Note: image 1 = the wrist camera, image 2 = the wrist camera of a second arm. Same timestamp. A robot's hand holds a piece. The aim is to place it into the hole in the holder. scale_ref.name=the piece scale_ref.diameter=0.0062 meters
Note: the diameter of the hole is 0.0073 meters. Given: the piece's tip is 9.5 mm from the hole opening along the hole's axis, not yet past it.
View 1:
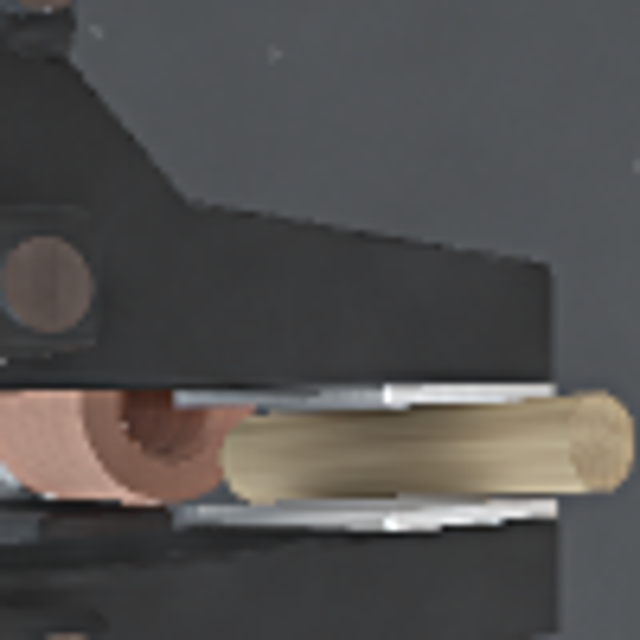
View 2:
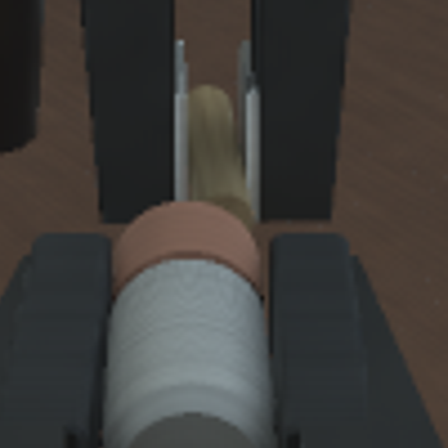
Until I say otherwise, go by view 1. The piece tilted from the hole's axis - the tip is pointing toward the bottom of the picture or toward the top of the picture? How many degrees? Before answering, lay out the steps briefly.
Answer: Tip at (259, 458)
30 mm back along its center line: (586, 442)
If it were straight, that would be at (586, 460)
The difference has a component of 18.1 px toward the top of the picture
At about 15.67 px/mm, that's 18.1 / 15.67 = 1.2 mm
Its tail end leans asin(1.2 / 30) = 2° that way, so its tip points toward the bottom of the picture
So: down, 2°

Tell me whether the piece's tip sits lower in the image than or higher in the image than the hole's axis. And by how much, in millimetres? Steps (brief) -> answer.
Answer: Tip at (259, 458), hole at (171, 403)
Gap along the axis ≈ 9.5 mm
Pushed straight in, it lands at (168, 458)
Its miss has a component of 54.3 px toward the bottom of the picture
Scale that way ≈ 13.64 px/mm
Offset = 54.3 / 13.64 = 4.0 mm
So: lower, 4.0 mm

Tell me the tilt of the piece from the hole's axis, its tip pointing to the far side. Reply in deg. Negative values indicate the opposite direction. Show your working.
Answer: Tip at (259, 458)
30 mm back along its center line: (586, 442)
If it were straight, that would be at (586, 460)
The difference has a component of 0.4 px to the far side
At about 10.76 px/mm, that's 0.4 / 10.76 = 0.0 mm
Its tail end leans asin(0.0 / 30) = 0° that way
So: 0

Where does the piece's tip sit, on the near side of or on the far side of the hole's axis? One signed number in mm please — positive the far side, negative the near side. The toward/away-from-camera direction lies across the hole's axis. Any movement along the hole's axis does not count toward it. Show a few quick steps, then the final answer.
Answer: View 1: tip at (259, 458), hole at (171, 403)
View 2: tip at (223, 221), hole at (186, 268)
Let g be the gap along the axis, d the offset away from view 1's camera, and s the offset downward in view 1
s ≈ 4.0 mm
In view 1 it looks 5.5 mm out along the axis: 0.61 g + 0.79 d - 0.02 s = 5.5
In view 2 it looks 4.6 mm out along the axis: 0.45 g - 0.89 d + 0.01 s = 4.6
Solving: g = 9.5 mm, d = -0.3 mm
So: -0.3

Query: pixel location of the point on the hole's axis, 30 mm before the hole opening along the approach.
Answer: (478, 399)

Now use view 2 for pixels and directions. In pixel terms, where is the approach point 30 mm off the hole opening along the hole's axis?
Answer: (183, 148)

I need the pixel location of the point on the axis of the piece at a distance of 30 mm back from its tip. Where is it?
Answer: (206, 114)

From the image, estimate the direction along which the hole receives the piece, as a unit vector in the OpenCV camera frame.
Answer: [0.03, 0.27, -0.96]

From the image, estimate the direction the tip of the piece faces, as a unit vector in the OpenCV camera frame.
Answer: [0.07, 0.27, -0.96]

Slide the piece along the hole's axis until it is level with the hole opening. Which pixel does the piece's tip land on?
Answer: (226, 263)
